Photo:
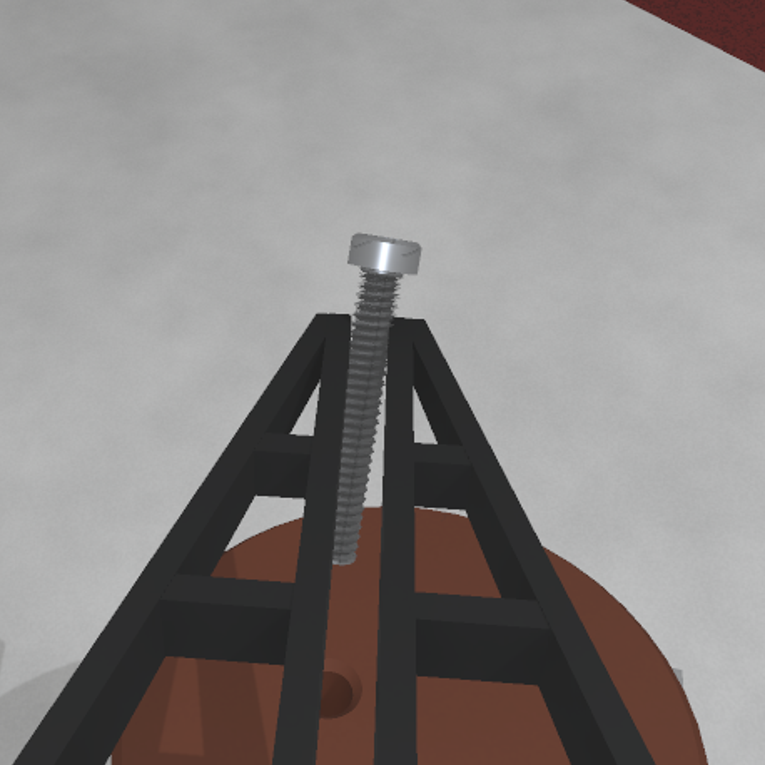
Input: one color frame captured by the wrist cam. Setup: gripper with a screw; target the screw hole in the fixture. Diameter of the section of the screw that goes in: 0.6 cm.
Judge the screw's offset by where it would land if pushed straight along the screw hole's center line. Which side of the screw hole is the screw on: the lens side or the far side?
the far side
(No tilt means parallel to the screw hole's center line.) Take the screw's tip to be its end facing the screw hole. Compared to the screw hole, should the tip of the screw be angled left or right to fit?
Right.
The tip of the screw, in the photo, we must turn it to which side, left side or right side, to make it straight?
right
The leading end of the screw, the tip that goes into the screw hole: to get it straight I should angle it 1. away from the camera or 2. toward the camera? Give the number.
1
